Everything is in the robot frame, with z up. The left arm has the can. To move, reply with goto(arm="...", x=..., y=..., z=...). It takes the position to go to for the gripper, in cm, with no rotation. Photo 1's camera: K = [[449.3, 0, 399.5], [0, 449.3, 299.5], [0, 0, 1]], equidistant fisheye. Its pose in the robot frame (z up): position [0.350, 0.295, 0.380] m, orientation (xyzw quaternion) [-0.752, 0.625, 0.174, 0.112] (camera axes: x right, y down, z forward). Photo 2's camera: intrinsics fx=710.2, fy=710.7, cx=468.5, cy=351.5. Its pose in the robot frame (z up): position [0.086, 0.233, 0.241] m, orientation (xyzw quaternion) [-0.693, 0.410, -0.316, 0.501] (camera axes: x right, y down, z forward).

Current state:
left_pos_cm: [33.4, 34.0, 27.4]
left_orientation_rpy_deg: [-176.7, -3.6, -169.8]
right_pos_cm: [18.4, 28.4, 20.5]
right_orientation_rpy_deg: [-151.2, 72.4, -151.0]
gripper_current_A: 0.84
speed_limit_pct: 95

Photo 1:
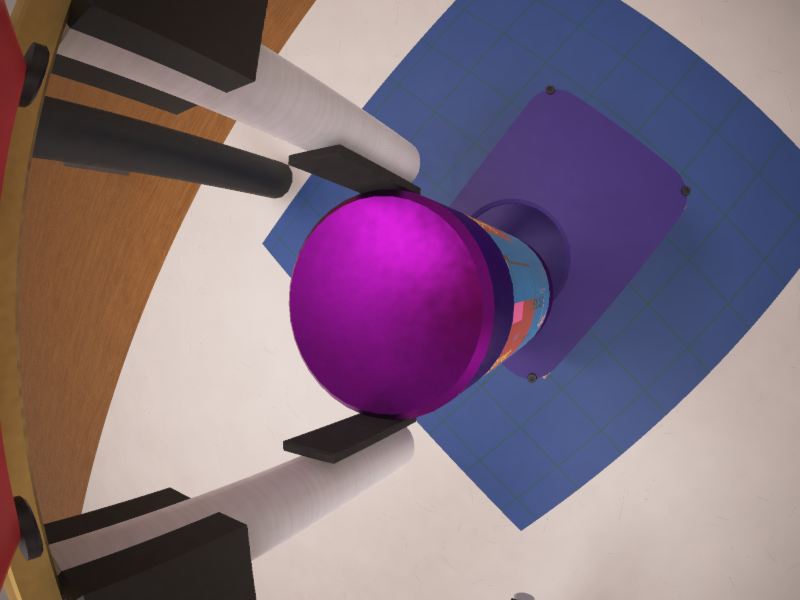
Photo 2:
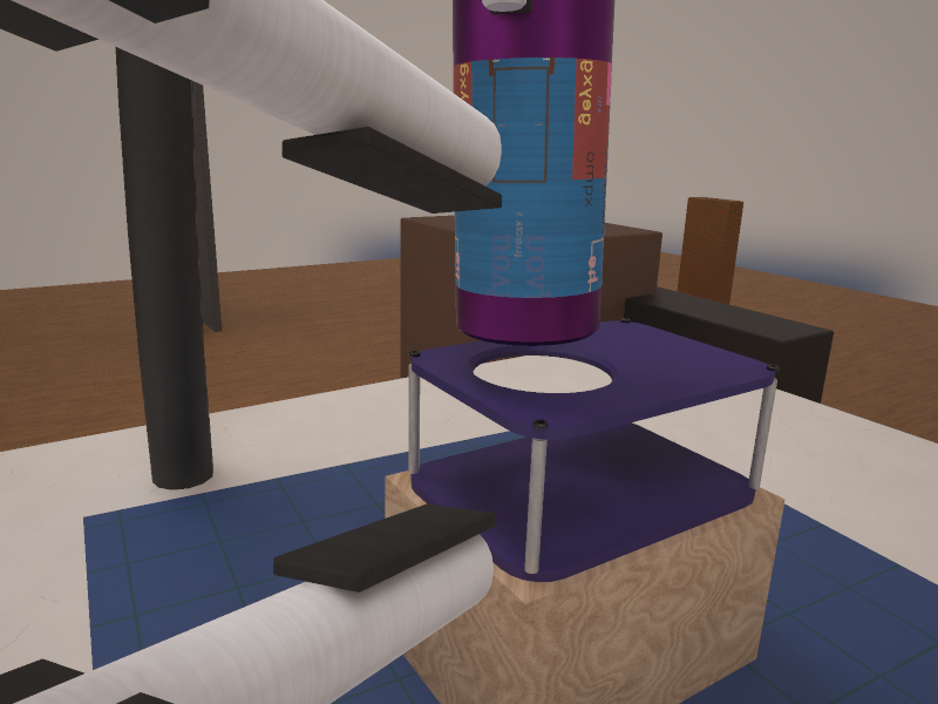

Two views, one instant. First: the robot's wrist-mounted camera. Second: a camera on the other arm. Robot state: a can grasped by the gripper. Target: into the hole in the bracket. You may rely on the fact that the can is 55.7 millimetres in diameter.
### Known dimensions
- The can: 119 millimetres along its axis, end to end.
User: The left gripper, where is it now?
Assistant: [33.4, 34.0, 27.4]
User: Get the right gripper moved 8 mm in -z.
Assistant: goto(arm="right", x=18.4, y=28.4, z=19.7)
